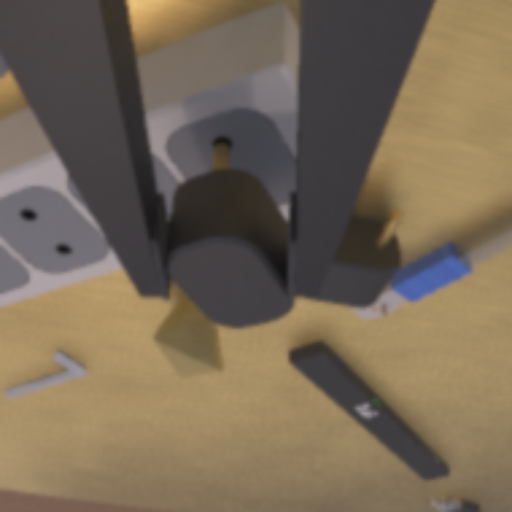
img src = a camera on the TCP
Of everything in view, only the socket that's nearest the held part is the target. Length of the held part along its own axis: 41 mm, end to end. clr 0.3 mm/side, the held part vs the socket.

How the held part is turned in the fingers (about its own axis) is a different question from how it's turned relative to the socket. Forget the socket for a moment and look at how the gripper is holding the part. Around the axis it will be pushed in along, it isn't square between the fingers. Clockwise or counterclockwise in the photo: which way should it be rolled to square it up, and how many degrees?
clockwise, 24 degrees
